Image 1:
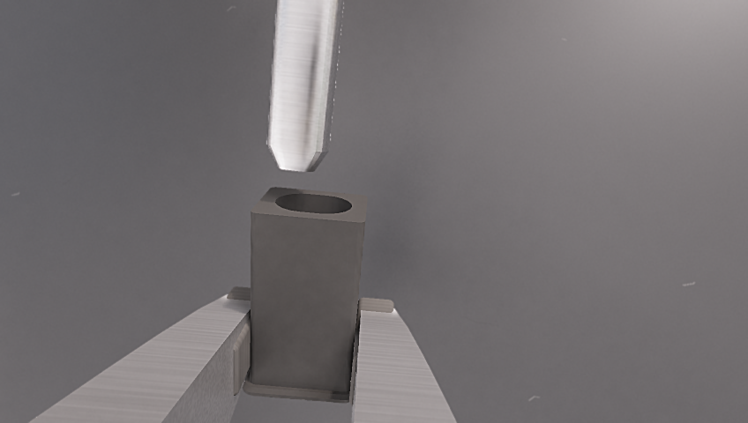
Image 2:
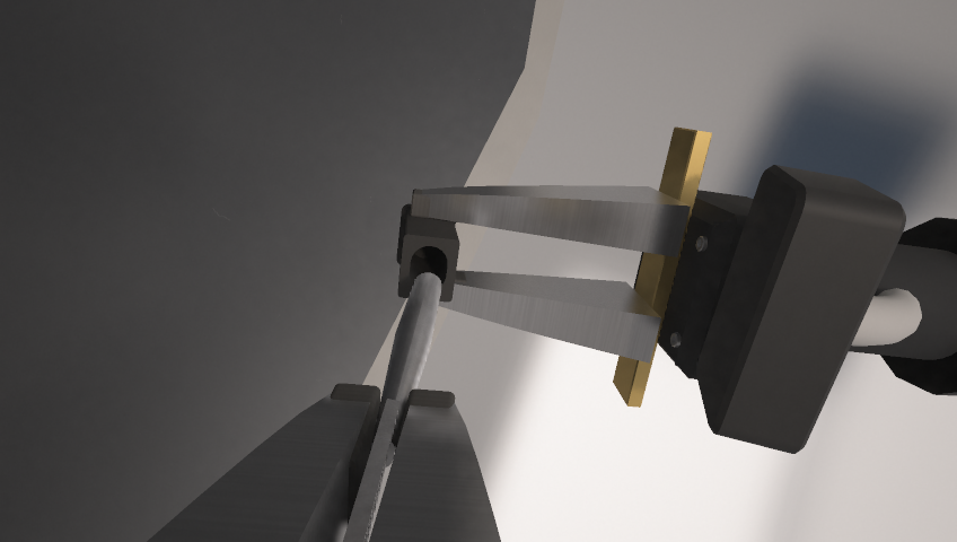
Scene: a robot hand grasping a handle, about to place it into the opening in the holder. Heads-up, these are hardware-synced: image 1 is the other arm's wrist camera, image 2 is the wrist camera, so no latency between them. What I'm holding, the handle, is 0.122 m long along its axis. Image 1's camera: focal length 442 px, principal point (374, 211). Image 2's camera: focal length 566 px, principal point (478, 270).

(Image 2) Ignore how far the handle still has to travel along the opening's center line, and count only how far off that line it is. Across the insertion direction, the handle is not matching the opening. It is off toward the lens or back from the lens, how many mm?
Back from the lens, 3.6 mm.

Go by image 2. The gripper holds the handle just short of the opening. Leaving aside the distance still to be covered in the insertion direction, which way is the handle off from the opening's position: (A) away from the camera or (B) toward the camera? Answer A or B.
A

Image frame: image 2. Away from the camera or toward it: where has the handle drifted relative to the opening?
Away from it

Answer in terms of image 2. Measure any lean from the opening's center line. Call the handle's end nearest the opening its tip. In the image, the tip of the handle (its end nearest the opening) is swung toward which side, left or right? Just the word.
right

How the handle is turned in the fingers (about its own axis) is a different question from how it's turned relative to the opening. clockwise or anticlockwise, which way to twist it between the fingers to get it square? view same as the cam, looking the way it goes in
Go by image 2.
anticlockwise

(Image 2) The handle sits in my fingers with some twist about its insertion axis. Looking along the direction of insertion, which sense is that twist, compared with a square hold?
Clockwise

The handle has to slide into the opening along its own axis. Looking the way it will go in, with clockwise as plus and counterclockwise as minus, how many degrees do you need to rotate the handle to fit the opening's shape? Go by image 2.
-5°

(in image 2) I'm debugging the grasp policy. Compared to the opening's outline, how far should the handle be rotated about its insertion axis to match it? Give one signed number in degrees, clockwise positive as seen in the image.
-5°

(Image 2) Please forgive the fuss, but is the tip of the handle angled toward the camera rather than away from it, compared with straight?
No

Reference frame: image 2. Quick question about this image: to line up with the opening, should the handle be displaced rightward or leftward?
It should be displaced rightward.
